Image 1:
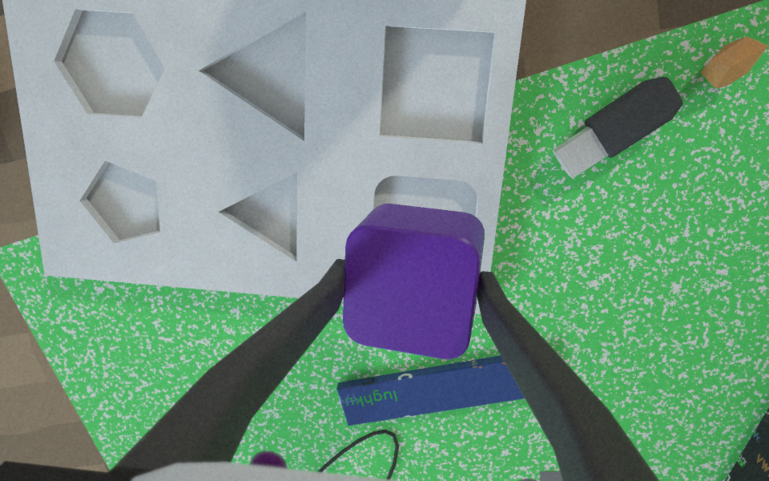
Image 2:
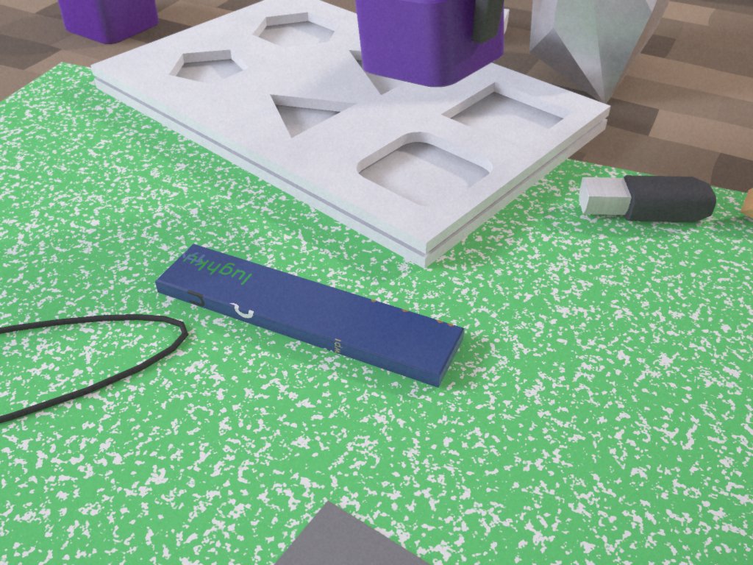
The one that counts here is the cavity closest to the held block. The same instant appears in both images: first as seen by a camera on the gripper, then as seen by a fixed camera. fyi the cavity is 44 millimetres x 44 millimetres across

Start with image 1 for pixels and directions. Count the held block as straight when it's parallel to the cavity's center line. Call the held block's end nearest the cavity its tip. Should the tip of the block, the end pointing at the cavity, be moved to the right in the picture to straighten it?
No
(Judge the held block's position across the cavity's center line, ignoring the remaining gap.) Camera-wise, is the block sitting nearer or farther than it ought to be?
nearer
